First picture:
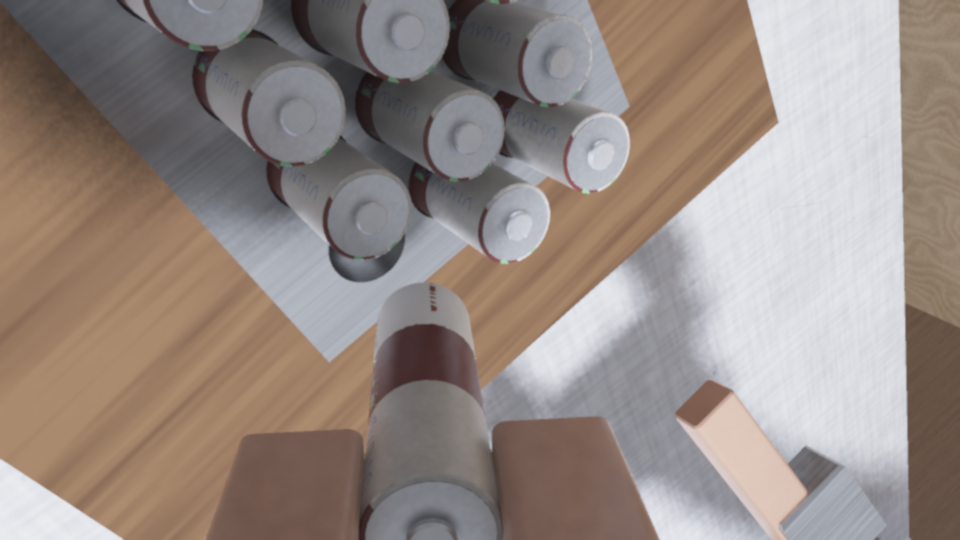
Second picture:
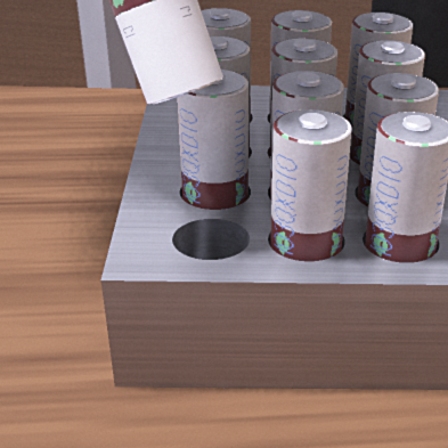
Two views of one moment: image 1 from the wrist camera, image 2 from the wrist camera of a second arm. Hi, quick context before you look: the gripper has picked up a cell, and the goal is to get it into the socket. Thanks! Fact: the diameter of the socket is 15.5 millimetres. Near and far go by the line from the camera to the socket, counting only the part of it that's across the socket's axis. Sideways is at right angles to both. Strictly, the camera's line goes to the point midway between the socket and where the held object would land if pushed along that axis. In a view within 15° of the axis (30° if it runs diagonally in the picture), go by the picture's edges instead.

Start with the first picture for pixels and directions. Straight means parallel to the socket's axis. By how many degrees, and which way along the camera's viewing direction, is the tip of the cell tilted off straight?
21° away from the camera

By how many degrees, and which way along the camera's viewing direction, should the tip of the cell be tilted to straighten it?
21° toward the camera

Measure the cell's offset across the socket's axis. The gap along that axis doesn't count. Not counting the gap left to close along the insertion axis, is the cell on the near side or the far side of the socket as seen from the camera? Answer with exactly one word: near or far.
near

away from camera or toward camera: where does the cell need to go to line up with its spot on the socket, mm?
away from camera, 2 mm

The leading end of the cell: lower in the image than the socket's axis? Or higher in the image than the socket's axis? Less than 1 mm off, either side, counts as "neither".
Lower

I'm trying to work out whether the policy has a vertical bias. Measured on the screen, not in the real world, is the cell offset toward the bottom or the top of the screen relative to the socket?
Bottom

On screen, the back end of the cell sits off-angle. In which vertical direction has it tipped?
Down

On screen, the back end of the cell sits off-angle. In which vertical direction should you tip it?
Up
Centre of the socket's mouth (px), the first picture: [367, 244]
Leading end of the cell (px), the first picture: [423, 324]
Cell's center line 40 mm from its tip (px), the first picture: [429, 476]
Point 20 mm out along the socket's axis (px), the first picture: [416, 287]
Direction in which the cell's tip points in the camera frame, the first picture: [-0.08, -0.35, 0.93]
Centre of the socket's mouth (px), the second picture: [211, 238]
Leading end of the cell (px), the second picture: [186, 92]
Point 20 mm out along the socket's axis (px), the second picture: [208, 146]
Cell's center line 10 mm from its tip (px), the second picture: [165, 35]
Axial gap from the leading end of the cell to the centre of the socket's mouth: 30 mm
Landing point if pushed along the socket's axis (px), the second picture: [192, 235]
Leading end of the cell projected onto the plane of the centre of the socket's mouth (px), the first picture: [349, 253]
